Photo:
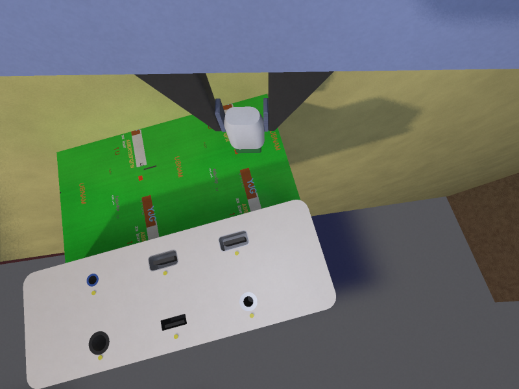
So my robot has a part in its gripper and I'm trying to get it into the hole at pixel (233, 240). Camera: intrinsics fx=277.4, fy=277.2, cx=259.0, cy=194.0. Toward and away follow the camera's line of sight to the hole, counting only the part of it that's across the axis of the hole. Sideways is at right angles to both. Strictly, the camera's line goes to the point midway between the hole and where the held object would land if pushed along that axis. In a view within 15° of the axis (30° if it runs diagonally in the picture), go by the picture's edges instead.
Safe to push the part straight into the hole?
No. Tilt the part's back end 4° away from the camera, pivoting on its tip. Twist it 16° counterclockwise, as seen from its back end. Move the part 29 mm left and 40 mm toward the camera. Then push it straight in.

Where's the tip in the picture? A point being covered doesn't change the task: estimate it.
(248, 147)

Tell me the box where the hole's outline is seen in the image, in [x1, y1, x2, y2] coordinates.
[218, 230, 249, 251]

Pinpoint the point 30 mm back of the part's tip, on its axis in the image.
(243, 122)

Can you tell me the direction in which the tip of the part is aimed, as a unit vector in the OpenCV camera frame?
[0.03, 0.19, 0.98]

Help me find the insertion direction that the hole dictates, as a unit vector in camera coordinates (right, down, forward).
[0.07, 0.25, 0.97]

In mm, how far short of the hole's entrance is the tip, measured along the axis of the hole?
Unclear from nearly end-on: probably 0 to 10 mm. A look from the side would settle it.

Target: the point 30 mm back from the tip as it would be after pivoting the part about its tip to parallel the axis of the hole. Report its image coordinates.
(241, 118)

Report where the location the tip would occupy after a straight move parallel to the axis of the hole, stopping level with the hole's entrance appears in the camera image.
(249, 149)
